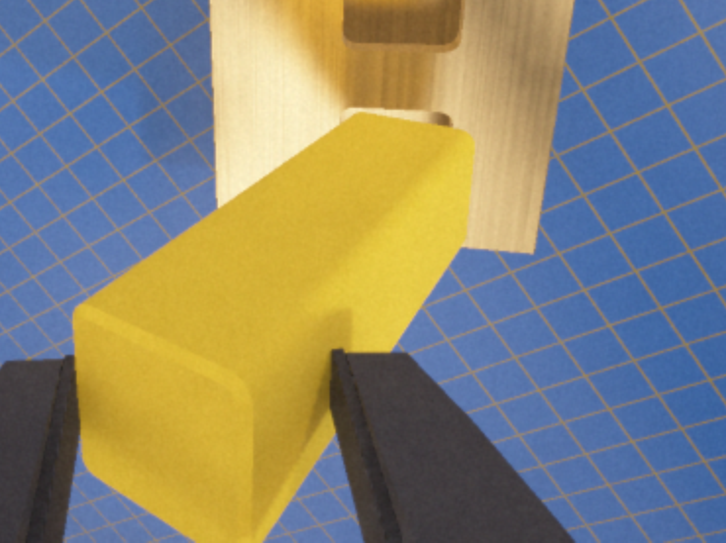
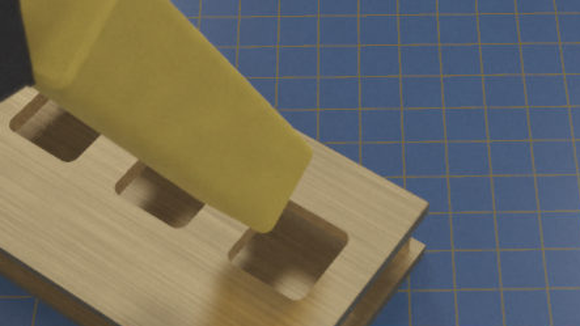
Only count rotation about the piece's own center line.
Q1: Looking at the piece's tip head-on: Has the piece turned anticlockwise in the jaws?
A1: yes
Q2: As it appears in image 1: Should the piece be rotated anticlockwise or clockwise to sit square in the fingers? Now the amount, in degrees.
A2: 1.9° anticlockwise
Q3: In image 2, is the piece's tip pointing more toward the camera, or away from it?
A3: away
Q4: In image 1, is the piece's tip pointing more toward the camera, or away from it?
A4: away
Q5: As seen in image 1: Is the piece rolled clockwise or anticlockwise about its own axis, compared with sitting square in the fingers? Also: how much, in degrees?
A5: 1.9° clockwise
